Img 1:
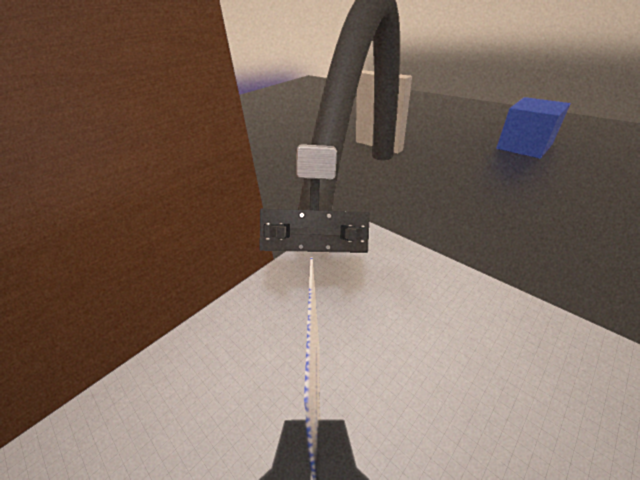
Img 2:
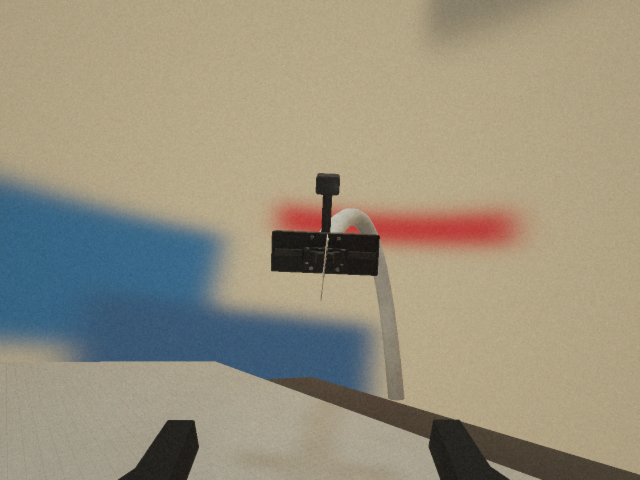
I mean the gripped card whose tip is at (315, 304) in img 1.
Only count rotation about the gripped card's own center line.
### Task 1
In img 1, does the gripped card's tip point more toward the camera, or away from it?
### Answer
Away
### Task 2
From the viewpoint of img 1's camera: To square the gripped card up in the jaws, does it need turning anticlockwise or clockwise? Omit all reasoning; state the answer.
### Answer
Clockwise
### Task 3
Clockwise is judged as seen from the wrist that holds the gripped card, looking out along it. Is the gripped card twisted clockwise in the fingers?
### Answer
No
